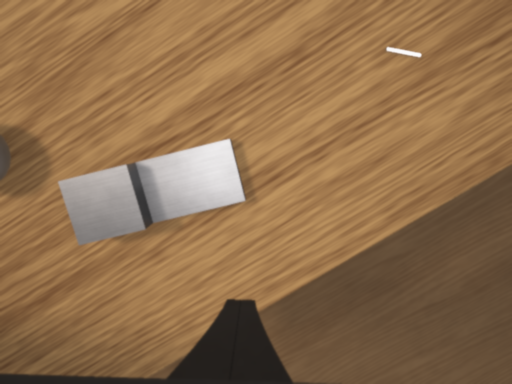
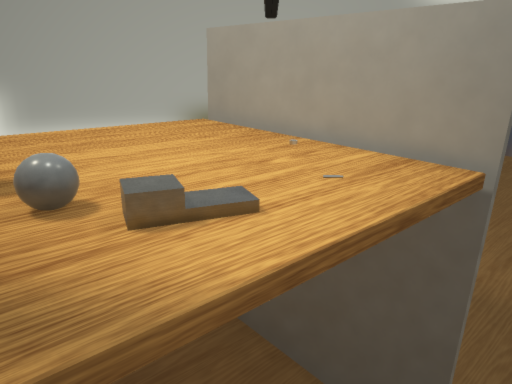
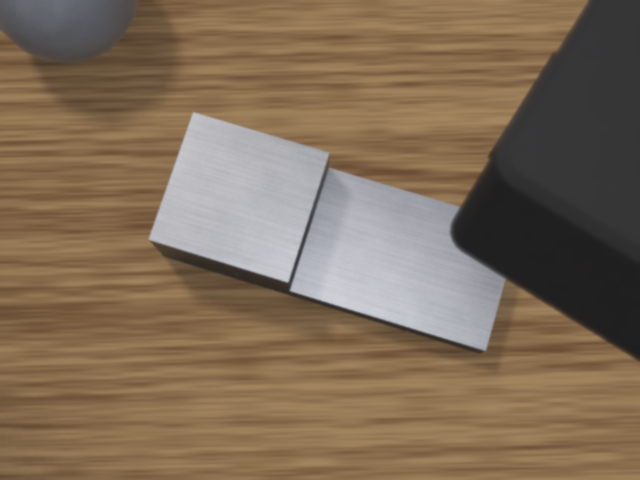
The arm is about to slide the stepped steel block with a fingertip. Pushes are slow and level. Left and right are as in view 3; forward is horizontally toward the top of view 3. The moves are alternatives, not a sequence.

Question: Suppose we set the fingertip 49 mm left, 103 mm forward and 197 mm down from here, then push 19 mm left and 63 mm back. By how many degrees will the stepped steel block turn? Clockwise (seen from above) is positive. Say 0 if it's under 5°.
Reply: 37

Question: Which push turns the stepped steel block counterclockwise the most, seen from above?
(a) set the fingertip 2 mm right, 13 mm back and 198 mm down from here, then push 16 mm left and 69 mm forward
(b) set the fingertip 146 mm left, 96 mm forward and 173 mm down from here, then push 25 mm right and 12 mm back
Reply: (a)

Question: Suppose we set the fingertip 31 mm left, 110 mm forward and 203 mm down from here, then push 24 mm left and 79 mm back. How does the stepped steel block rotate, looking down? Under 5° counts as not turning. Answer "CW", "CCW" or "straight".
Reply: CW

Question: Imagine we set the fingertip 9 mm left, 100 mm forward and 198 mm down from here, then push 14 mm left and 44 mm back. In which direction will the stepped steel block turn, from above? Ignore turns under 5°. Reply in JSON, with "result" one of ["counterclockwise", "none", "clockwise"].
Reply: {"result": "clockwise"}

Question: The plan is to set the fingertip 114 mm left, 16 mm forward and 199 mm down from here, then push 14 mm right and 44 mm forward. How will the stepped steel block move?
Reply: It slides, and turns clockwise by about 15° (seen from above).

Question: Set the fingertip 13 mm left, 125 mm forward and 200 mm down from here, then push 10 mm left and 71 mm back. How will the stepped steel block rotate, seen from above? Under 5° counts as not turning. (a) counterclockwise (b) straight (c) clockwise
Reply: c

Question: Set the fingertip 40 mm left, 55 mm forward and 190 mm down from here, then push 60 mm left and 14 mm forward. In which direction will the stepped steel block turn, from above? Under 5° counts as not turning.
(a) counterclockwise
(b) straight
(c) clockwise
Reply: b
